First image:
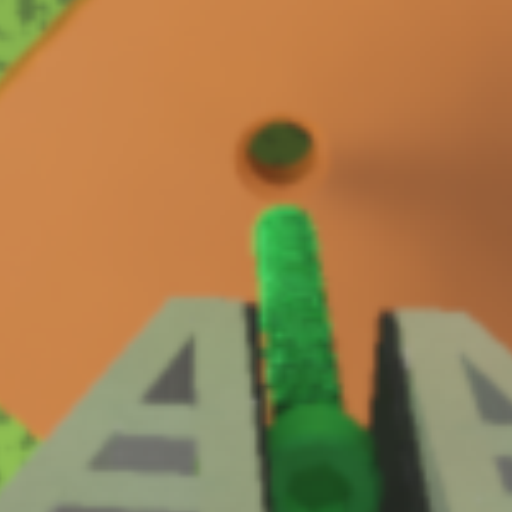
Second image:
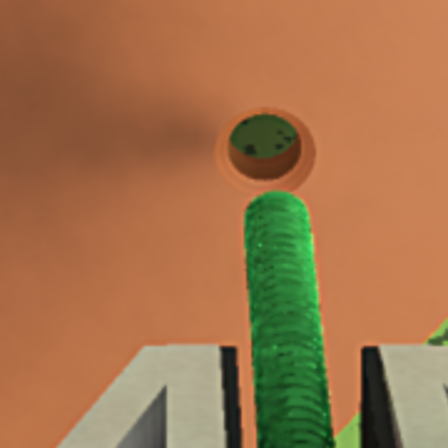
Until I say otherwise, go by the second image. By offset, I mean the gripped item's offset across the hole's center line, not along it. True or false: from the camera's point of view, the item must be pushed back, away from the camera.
True
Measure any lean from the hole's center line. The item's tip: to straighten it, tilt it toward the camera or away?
Away, by 2°.
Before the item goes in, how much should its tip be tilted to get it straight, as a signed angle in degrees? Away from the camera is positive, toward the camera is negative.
+2°
